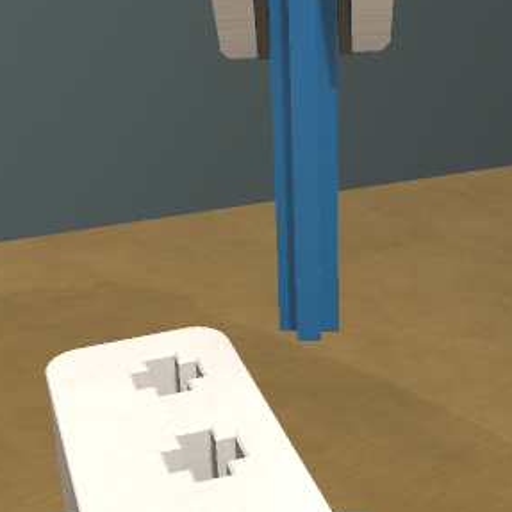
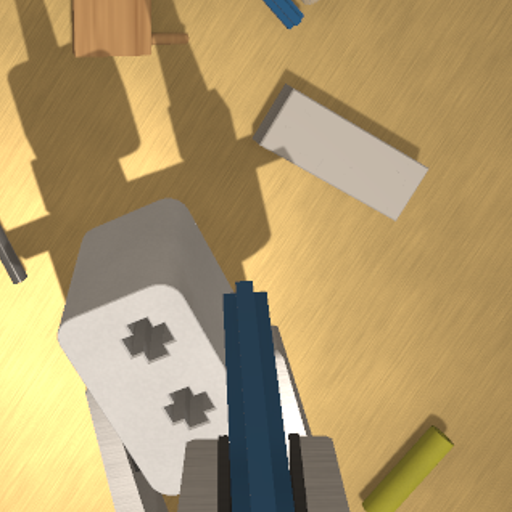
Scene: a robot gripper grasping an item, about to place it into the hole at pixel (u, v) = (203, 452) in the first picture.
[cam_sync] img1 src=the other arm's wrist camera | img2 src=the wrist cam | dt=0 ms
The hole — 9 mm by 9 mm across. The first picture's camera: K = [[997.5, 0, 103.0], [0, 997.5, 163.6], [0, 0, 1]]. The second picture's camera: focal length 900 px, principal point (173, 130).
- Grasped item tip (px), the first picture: (309, 326)
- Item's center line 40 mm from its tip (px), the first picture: (303, 42)
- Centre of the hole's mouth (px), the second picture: (188, 408)
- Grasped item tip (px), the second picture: (245, 298)
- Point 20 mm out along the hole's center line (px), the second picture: (186, 485)
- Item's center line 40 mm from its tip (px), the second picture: (258, 457)
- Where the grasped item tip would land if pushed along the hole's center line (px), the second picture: (244, 293)
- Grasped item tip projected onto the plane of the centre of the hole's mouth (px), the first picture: (309, 337)
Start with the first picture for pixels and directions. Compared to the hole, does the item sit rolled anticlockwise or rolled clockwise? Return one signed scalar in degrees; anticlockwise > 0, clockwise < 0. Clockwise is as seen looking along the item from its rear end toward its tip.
-21.9
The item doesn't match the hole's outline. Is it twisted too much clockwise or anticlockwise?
clockwise
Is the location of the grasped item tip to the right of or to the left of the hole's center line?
Right
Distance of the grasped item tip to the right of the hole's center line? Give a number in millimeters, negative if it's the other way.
+14.1
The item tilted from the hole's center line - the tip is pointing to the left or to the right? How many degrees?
Left, 0.7 degrees
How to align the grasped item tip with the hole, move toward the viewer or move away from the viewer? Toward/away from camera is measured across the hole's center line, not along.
Toward
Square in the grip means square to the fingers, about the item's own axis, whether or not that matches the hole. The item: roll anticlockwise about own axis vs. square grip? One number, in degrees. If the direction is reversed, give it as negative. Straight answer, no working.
0.0
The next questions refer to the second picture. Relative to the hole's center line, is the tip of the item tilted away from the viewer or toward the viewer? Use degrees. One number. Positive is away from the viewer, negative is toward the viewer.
+0.3
